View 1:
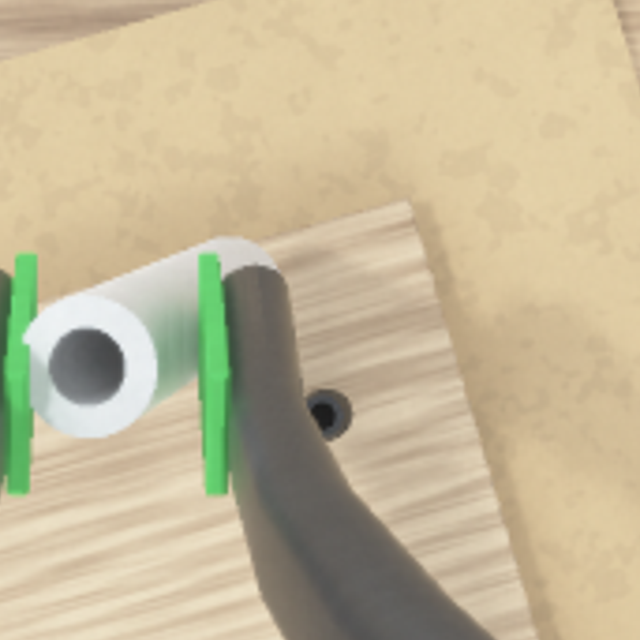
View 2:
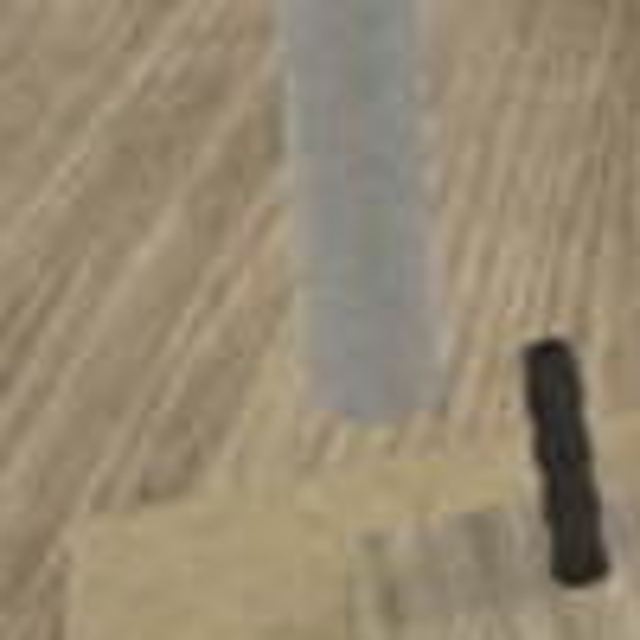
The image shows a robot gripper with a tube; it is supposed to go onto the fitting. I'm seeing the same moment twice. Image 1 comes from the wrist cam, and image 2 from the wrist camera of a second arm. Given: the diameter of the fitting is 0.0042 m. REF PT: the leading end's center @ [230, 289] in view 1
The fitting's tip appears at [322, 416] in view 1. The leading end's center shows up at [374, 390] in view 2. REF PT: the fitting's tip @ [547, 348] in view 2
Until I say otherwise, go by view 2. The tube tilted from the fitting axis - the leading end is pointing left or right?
Left
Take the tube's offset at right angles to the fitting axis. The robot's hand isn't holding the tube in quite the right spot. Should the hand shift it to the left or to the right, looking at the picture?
It should shift it to the right.
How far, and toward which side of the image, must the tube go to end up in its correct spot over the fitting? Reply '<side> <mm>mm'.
right 11mm
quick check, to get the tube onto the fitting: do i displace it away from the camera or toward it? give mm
away from the camera, 5 mm
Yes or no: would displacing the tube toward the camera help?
No
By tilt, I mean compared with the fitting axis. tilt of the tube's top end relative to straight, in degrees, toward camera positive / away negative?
+7°
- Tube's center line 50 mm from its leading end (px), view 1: [95, 362]
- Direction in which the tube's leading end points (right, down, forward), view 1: [0.22, 0.01, 0.98]
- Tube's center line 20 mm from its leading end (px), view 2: [355, 96]
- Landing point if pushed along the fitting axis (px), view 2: [378, 409]
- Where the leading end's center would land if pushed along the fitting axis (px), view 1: [231, 290]
